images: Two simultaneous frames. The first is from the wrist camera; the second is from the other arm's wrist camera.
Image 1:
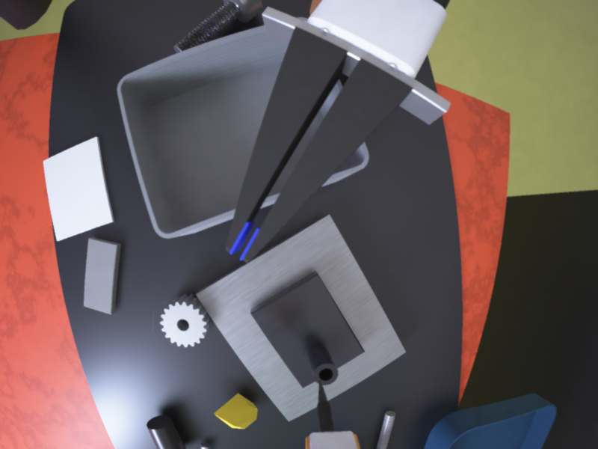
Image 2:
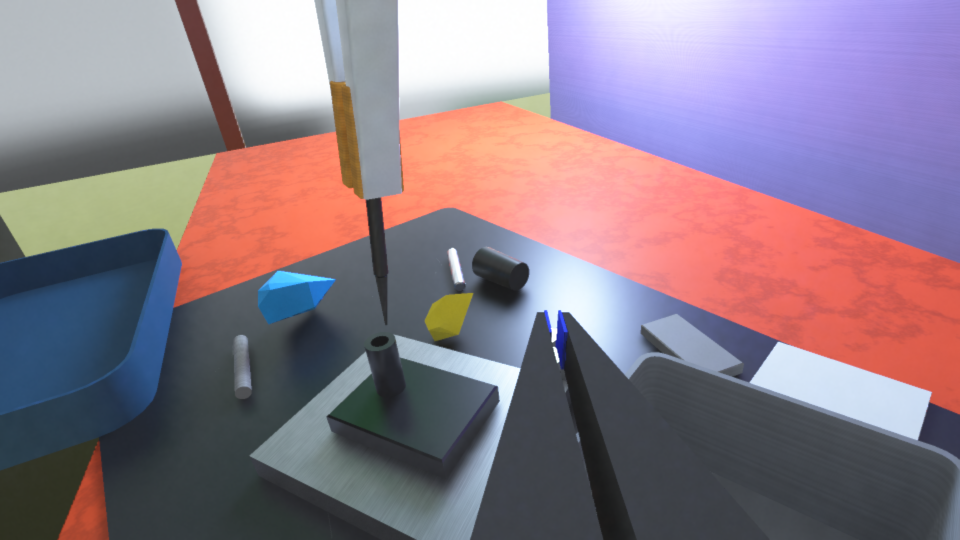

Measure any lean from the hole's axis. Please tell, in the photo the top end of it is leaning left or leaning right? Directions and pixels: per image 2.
right

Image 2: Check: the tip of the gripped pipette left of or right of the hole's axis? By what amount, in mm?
5 mm right

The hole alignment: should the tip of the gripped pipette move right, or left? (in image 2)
Left
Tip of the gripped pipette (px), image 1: (320, 380)
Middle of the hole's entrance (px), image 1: (326, 374)
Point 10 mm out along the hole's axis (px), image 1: (329, 382)
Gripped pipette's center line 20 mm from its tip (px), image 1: (322, 398)
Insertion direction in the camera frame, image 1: [-0.11, -0.02, 0.99]
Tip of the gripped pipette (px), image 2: (386, 324)
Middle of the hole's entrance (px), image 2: (379, 341)
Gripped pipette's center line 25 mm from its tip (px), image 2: (381, 278)
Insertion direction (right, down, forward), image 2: [0.11, 0.87, 0.48]
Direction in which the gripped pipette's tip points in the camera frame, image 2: [0.00, 0.89, 0.45]
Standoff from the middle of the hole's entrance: 8 mm
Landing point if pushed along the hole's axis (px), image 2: (389, 337)
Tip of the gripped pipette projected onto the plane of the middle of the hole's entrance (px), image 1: (317, 374)
